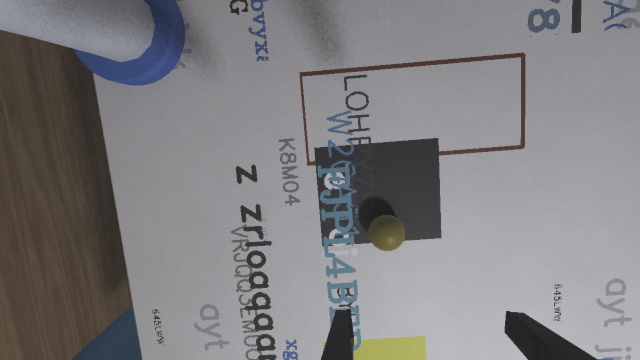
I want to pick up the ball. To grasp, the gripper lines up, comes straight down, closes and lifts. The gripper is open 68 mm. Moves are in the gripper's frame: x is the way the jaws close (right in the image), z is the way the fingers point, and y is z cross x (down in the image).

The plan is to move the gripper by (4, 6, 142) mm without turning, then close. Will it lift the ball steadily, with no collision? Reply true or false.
true

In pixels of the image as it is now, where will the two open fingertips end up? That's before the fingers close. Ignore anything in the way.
(344, 234) and (424, 234)

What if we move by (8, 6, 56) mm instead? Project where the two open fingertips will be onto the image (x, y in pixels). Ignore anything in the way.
(358, 277) and (471, 278)

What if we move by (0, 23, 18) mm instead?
(347, 341) and (483, 344)

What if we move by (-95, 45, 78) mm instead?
(207, 315) and (304, 316)

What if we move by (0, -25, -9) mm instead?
(352, 273) and (521, 275)
